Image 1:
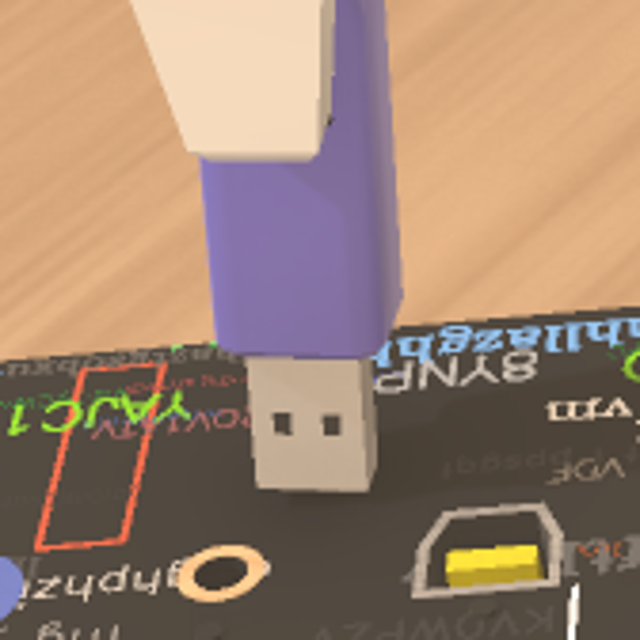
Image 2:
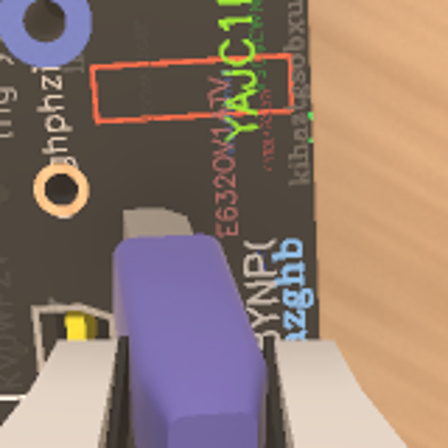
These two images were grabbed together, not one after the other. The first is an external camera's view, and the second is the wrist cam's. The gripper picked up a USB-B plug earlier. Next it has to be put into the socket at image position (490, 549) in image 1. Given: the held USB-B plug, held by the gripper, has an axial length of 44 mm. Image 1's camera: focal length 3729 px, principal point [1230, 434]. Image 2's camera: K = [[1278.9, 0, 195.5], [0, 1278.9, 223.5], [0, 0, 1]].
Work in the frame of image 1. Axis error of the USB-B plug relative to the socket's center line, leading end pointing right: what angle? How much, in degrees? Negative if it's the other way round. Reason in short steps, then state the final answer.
Leading end at [321, 467]
20 mm back along its center line: [303, 225]
If it were straight, that would be at [267, 247]
The difference has a component of 40.0 px right
At about 14.5 px/mm, that's 40.0 / 14.5 = 2.8 mm
Its tail end leans asin(2.8 / 20) = 8° that way, so its leading end points left
Answer: -8
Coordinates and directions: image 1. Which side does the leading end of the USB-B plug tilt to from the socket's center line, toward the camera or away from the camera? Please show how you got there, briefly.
If it were straight, the USB-B plug would be seen about 53° from end-on
It's seen about 60° from end-on
Its tail end leans 60 - 53 = 7° away from the camera, so its leading end points toward the camera
Answer: toward
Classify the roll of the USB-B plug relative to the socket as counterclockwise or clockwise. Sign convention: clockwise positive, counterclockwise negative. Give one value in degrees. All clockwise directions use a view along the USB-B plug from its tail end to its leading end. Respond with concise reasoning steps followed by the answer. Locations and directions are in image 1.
Across its leading end, its midline runs from [266, 465] to [376, 469]
Matched to the socket, that would run from [266, 467] to [376, 467]
So it's rolled about 4° clockwise
Answer: 4
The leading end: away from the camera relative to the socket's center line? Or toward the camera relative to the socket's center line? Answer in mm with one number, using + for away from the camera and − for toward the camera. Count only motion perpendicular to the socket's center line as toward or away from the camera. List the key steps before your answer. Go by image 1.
Image 1: leading end at [321, 467], socket at [490, 549]
Image 2: leading end at [154, 239], socket at [76, 345]
Let g be the gap along the axis, d the offset away from image 1's camera, and s the offset to the right in image 1
s ≈ -10.3 mm
In image 1 it looks 8.5 mm out along the axis: 0.79 g + 0.62 d + 0.01 s = 8.5
In image 2 it looks 5.6 mm across the axis (right is positive): 0.86 d + 0.52 s = 5.6
Solving: g = 0.9 mm, d = 12.7 mm
Answer: 12.7
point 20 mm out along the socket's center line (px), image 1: [442, 327]
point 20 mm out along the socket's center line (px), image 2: [56, 421]
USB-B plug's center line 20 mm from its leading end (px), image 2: [176, 320]
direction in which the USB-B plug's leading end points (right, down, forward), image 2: [-0.14, -0.39, 0.91]
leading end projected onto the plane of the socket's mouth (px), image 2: [155, 237]
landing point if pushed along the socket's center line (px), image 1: [324, 477]
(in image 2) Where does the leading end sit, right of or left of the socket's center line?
right
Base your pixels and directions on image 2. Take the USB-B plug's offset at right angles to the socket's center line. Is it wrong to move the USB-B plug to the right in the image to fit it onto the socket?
Yes
